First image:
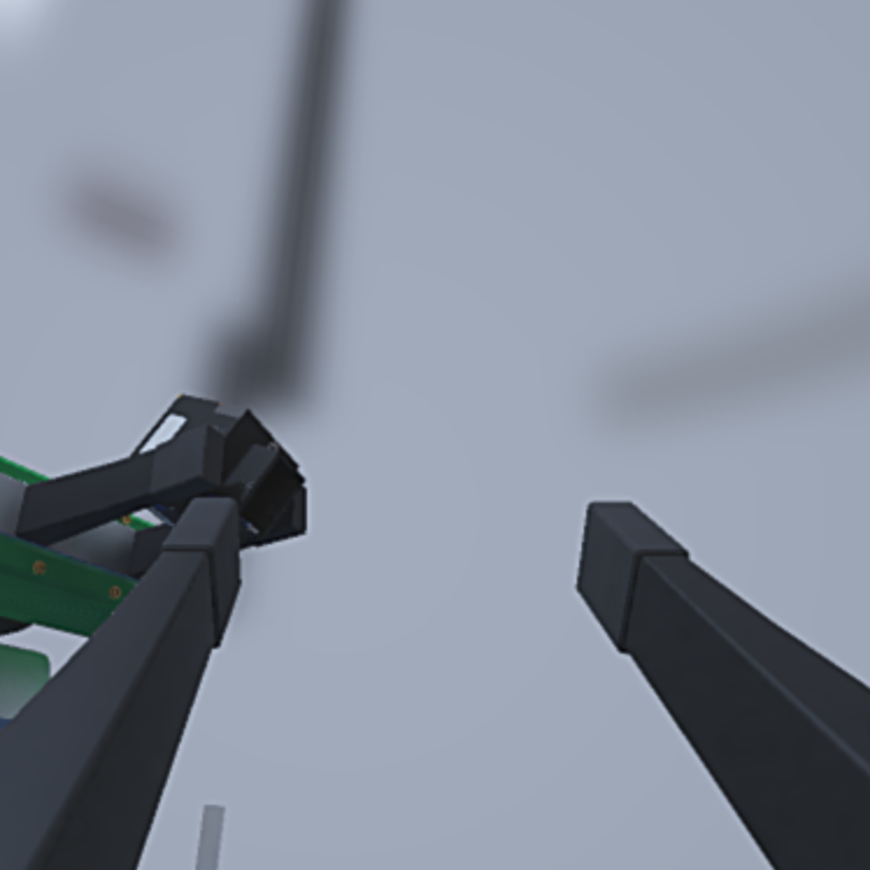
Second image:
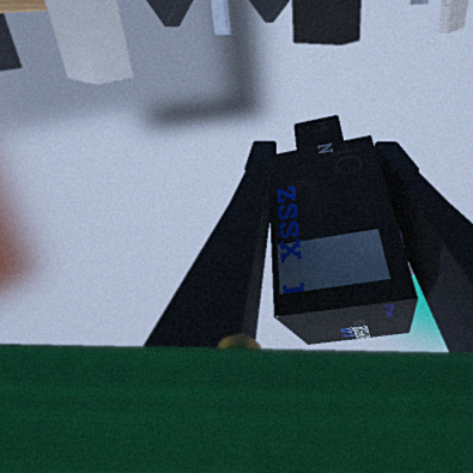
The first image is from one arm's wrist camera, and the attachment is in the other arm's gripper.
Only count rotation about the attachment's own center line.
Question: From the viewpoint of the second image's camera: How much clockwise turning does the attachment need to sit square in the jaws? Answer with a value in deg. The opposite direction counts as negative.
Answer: 12.7

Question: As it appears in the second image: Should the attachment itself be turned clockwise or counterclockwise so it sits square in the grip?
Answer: Clockwise

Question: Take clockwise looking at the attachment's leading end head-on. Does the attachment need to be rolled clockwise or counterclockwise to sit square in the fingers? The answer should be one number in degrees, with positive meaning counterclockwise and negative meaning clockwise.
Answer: 12.7

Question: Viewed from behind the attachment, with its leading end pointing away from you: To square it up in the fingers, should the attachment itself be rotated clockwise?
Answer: Yes
